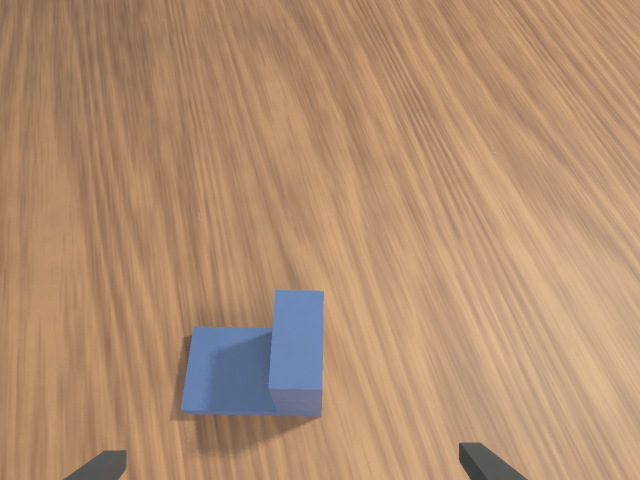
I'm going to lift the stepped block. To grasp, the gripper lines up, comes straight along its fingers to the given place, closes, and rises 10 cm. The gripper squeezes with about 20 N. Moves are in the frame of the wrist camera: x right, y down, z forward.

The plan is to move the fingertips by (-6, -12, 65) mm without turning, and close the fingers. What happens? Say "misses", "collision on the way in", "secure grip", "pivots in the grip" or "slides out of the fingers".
misses
